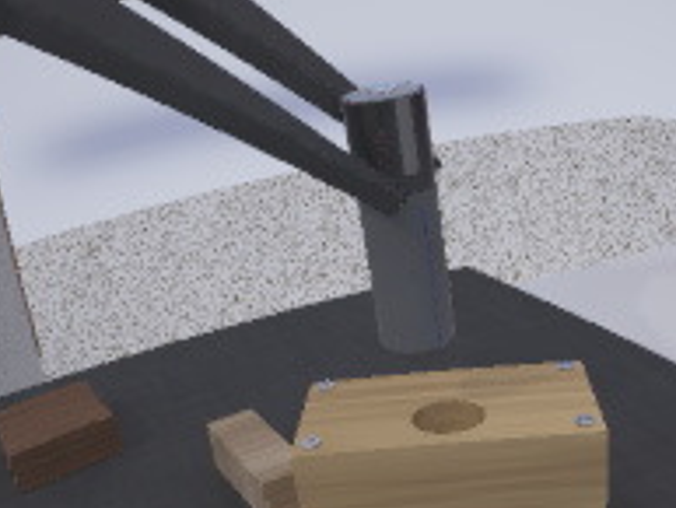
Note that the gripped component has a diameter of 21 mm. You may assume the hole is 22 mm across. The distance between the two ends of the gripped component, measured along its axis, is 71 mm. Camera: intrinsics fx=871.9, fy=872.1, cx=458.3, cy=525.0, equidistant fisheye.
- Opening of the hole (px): [448, 416]
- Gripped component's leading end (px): [418, 336]
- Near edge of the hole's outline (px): [450, 433]
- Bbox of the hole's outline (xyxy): [411, 400, 486, 433]
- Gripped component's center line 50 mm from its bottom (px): [393, 166]
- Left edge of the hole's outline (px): [411, 420]
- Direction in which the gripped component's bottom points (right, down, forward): [0.10, 0.76, 0.64]
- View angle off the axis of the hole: 64 deg
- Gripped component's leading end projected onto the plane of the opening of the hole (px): [426, 415]
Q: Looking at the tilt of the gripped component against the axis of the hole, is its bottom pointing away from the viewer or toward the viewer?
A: Away
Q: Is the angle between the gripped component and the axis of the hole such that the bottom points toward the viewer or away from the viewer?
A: Away
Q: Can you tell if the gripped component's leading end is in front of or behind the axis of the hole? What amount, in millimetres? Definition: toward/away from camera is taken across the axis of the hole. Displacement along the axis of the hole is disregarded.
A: Hard to tell from this view: probably between 2.0 mm in front and 8.0 mm behind. A closer look or another angle would help.
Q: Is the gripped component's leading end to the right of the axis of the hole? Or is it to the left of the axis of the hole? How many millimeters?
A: Left, 6.3 mm
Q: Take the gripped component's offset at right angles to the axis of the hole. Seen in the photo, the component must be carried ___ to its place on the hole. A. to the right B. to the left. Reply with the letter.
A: A
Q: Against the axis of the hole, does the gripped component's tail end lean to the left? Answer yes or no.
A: Yes
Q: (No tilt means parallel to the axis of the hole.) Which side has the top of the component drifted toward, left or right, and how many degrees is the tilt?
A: Left, 2°
